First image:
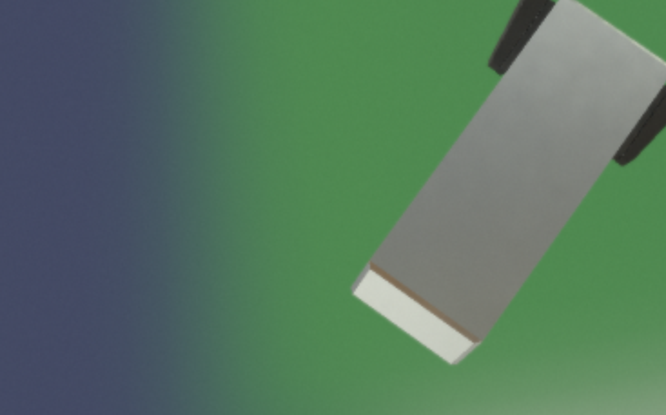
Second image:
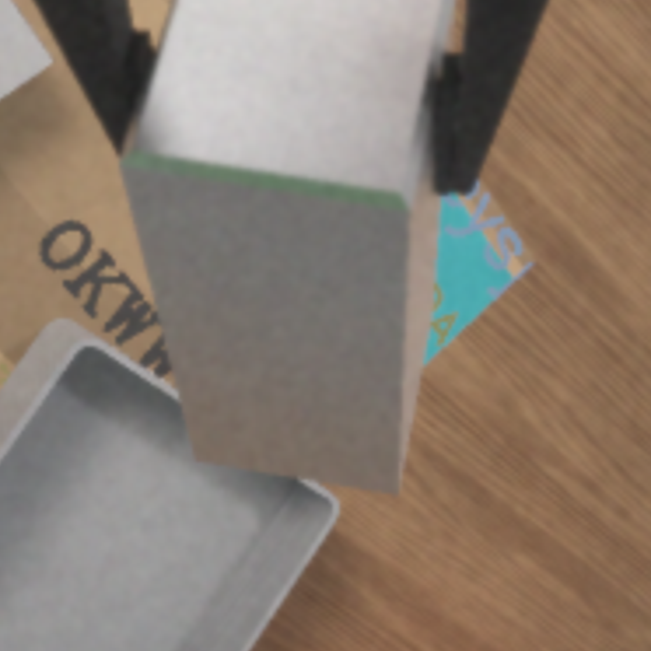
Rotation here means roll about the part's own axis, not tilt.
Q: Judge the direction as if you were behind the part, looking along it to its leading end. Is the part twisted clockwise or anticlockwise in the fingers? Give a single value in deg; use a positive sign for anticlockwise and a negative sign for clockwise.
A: -6
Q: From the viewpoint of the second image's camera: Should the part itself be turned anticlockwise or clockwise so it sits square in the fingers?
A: Anticlockwise
